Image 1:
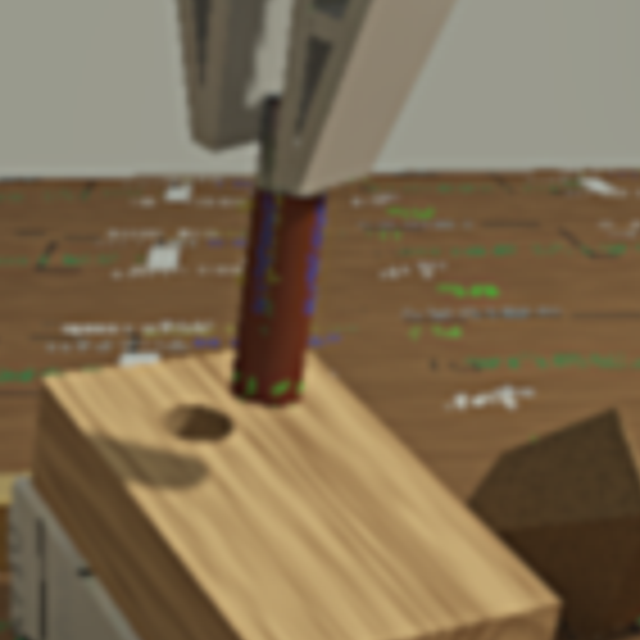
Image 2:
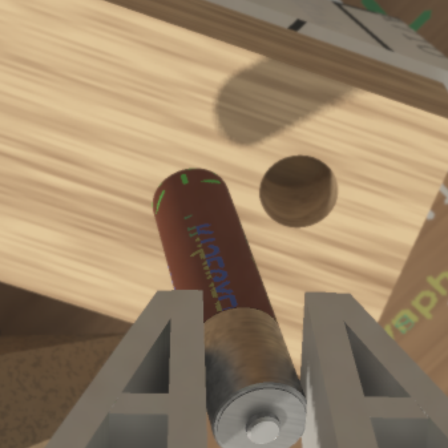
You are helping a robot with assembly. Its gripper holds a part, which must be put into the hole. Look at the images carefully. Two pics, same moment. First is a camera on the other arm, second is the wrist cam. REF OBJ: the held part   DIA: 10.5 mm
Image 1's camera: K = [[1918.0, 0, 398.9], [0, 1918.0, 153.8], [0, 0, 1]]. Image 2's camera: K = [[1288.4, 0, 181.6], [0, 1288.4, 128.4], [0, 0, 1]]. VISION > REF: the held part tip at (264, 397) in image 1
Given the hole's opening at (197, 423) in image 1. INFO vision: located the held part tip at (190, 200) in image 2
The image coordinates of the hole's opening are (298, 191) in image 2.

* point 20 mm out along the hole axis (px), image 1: (215, 306)
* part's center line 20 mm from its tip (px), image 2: (218, 288)
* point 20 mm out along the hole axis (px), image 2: (311, 252)
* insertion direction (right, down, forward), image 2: [0.00, -0.35, 0.94]
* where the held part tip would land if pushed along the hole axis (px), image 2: (190, 161)
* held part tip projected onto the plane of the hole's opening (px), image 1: (251, 479)

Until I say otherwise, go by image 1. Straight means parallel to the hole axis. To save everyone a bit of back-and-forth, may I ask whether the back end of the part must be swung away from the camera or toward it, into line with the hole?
Toward

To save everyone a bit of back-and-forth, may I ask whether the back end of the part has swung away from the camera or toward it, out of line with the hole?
Away

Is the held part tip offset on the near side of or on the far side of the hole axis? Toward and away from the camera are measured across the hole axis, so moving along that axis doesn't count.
near side

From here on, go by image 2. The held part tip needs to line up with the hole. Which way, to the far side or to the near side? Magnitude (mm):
6.5 mm to the far side

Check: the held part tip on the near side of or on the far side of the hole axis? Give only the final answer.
near side
